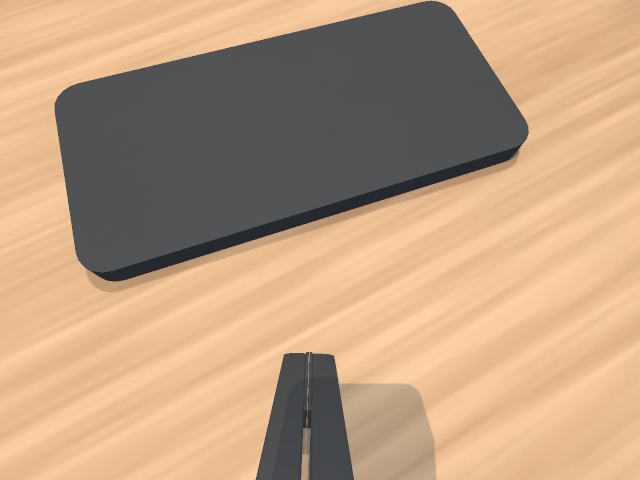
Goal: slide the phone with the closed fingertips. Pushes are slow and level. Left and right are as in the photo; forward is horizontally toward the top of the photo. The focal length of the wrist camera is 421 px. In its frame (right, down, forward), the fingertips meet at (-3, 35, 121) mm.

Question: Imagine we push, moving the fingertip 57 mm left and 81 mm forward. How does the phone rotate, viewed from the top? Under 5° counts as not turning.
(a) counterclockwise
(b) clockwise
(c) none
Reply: b
